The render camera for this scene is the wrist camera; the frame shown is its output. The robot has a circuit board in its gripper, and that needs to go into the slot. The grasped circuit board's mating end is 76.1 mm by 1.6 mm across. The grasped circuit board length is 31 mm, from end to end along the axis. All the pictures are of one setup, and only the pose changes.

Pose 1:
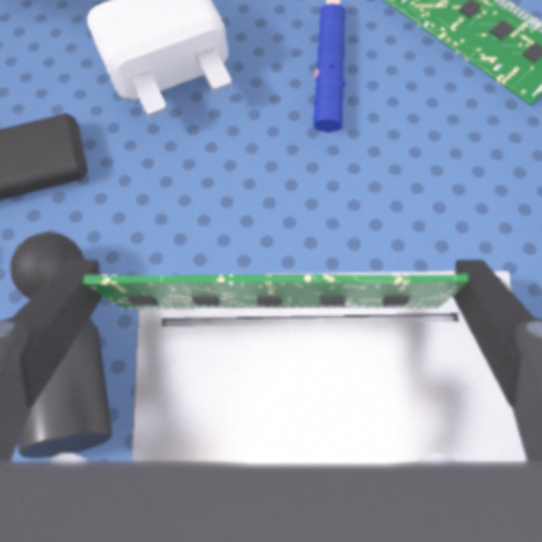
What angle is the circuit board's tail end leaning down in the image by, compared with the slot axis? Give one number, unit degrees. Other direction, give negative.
-1

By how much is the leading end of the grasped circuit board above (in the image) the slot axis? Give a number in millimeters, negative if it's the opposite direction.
1.7

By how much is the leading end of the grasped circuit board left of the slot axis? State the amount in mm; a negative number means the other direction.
7.4

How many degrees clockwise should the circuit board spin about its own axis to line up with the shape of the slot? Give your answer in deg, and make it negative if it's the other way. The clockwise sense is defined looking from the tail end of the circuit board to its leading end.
-1

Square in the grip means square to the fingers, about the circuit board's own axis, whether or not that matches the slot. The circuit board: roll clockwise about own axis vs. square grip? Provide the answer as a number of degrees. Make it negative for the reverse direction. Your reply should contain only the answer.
0
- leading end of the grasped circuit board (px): (280, 305)
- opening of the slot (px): (310, 319)
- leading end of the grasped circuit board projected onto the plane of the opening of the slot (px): (281, 313)

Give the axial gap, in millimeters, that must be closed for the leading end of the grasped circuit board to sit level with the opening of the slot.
Can't tell exactly when looking along the axis: about 0 to 18 mm. A side view would settle it.

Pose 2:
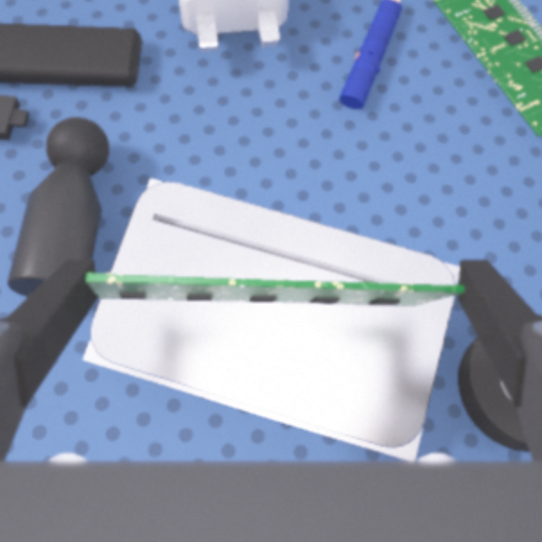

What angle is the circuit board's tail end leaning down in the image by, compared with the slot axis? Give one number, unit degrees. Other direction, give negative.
3

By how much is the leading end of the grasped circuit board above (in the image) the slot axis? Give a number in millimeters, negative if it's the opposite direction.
-19.7

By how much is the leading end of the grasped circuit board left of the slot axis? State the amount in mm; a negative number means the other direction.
1.5

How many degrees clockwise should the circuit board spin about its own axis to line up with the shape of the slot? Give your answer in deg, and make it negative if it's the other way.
17

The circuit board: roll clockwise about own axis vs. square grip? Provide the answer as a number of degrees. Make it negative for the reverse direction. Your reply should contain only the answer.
0
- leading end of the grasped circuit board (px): (263, 300)
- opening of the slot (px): (274, 251)
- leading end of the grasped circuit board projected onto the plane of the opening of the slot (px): (269, 318)

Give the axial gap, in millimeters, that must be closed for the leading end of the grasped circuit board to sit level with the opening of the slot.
Can't tell exactly when looking along the axis: about 18 to 39 mm. A side view would settle it.

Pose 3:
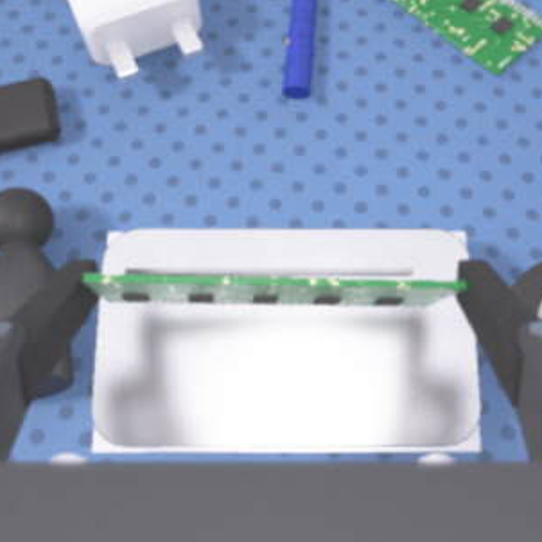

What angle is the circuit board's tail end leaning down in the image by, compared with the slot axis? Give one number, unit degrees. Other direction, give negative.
1

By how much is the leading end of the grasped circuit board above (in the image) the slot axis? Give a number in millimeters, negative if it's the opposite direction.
-10.3

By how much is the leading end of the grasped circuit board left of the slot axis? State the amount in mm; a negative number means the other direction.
-1.1

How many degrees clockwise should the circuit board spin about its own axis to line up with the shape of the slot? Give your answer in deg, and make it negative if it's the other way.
0

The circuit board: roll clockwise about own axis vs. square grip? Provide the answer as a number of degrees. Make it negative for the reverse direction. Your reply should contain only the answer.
0
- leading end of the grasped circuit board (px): (270, 302)
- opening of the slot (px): (268, 272)
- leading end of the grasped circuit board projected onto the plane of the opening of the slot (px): (272, 311)

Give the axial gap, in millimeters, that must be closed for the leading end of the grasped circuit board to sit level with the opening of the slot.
Can't tell exactly when looking along the axis: about 1 to 20 mm. A side view would settle it.

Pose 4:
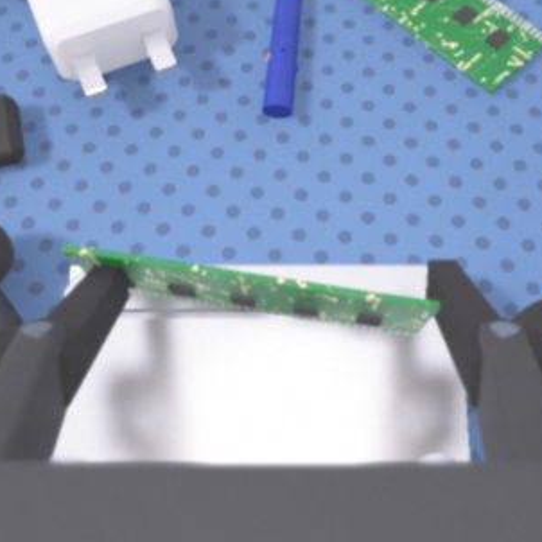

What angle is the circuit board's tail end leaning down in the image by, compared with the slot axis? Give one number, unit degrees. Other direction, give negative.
-4

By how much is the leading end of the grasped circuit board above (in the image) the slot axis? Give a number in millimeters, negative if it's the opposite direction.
0.6

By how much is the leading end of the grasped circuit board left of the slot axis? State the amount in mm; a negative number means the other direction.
-3.9

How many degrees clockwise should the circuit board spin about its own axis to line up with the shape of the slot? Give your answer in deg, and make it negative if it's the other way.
-9

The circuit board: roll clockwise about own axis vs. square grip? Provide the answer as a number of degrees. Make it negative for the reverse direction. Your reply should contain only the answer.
9
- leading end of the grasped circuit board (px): (256, 309)
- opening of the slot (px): (241, 313)
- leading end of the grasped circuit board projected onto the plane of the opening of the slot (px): (257, 311)

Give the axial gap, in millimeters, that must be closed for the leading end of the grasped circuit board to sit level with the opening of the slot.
Can't tell exactly when looking along the axis: about 0 to 9 mm. A side view would settle it.

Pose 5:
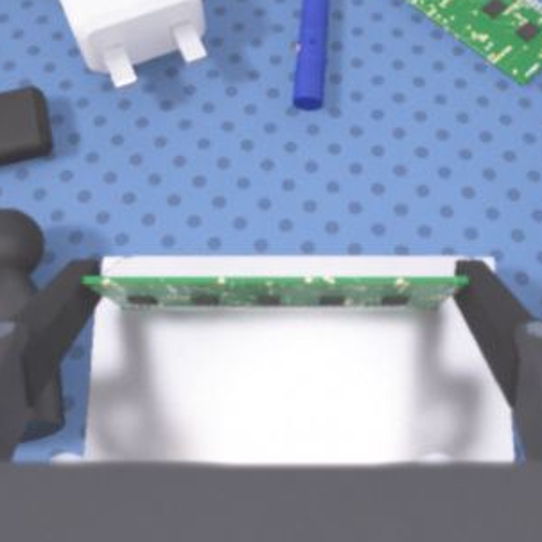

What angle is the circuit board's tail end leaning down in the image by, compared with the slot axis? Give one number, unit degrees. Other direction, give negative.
0

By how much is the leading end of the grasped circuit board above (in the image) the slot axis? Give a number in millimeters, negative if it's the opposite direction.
0.0

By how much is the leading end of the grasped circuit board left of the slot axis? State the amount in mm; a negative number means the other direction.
0.0

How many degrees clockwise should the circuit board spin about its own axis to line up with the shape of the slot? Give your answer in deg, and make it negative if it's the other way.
0

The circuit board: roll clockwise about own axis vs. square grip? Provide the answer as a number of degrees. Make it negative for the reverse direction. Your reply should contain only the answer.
0
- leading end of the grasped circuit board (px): (279, 304)
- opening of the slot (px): (279, 304)
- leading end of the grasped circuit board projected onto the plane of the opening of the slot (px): (279, 304)

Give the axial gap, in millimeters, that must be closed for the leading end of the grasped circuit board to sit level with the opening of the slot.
Can't tell exactly when looking along the axis: about 0 to 5 mm. A side view would settle it.

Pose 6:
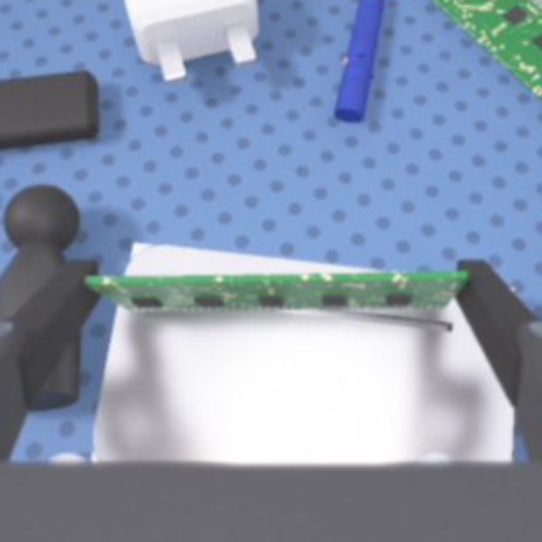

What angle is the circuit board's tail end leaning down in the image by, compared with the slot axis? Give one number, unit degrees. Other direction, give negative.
-2

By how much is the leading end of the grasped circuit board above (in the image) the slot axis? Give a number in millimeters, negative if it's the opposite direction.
-0.4

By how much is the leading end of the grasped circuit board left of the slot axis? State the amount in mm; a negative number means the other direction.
2.7

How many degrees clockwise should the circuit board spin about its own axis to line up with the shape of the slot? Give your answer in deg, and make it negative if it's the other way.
7

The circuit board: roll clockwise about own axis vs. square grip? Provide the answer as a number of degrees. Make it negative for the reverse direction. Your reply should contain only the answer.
0
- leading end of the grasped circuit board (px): (285, 307)
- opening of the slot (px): (297, 308)
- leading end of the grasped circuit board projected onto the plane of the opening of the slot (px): (286, 310)

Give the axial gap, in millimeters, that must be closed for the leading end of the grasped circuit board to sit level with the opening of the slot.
Can't tell exactly when looking along the axis: about 0 to 10 mm. A side view would settle it.

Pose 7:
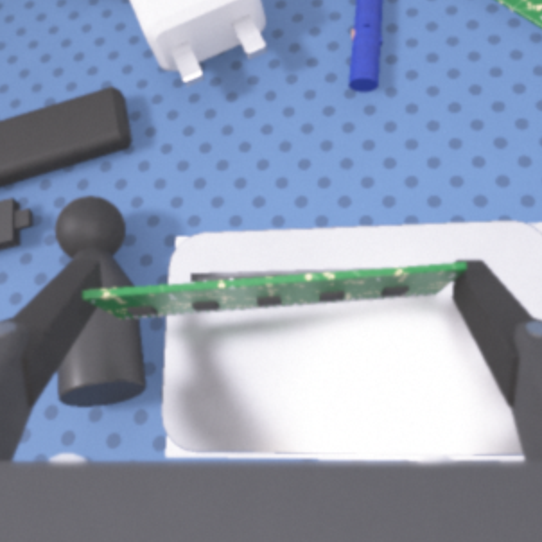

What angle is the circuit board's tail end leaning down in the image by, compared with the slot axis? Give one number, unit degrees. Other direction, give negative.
0

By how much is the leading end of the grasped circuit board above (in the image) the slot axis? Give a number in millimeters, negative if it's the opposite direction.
-9.4

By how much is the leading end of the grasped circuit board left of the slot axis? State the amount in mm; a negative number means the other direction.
12.5

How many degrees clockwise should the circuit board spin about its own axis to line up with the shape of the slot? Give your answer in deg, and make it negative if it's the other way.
4

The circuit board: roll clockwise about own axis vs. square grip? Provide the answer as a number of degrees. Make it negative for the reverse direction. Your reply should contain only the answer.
-4
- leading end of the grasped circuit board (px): (279, 304)
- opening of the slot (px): (334, 272)
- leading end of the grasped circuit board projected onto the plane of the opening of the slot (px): (286, 310)

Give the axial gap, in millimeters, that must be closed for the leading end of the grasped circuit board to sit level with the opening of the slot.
Can't tell exactly when looking along the axis: about 0 to 16 mm. A side view would settle it.

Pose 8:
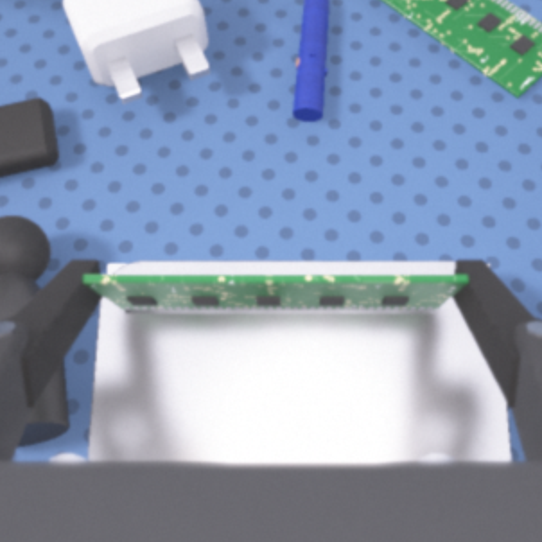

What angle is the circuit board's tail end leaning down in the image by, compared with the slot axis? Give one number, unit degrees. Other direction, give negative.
0

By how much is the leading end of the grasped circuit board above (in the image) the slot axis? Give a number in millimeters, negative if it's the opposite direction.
-0.1

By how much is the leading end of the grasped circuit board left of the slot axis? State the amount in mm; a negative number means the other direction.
0.1

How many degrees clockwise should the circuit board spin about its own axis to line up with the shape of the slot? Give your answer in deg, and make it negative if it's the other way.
0

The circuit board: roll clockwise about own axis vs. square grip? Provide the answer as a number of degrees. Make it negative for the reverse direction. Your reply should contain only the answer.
0
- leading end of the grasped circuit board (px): (279, 306)
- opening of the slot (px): (280, 308)
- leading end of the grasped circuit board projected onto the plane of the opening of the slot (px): (279, 309)

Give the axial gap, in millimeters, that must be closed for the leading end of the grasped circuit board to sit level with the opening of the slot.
Can't tell exactly when looking along the axis: about 0 to 9 mm. A side view would settle it.
